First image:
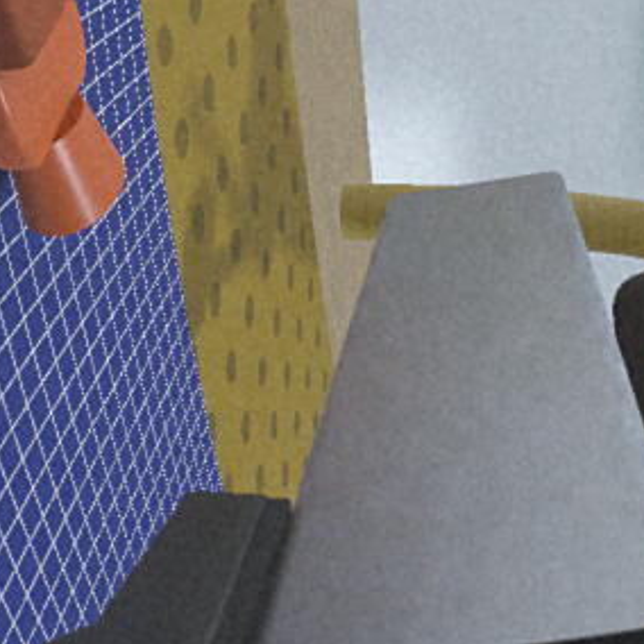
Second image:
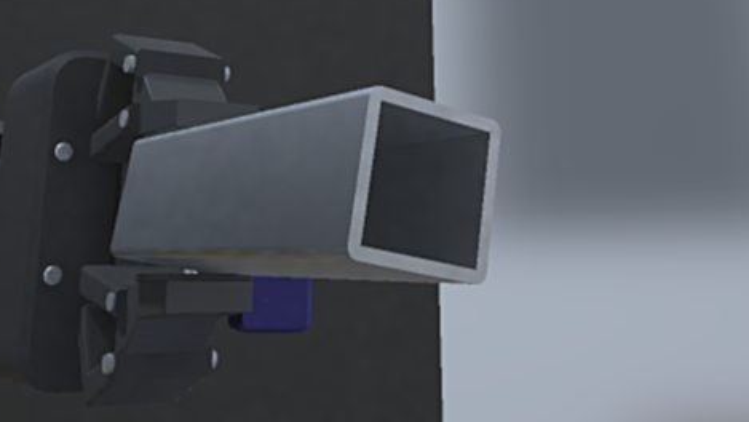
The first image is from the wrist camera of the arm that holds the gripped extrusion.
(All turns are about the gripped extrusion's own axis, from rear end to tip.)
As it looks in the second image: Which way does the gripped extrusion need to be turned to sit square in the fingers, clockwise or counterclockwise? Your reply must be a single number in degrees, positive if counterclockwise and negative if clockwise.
9
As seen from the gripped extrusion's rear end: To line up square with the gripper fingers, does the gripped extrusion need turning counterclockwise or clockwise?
Clockwise
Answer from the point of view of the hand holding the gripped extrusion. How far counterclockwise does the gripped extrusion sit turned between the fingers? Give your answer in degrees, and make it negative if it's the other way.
9
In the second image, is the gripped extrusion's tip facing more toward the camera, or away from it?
Toward
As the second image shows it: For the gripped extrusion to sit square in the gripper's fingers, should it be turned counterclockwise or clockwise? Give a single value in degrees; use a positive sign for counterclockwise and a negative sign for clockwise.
9
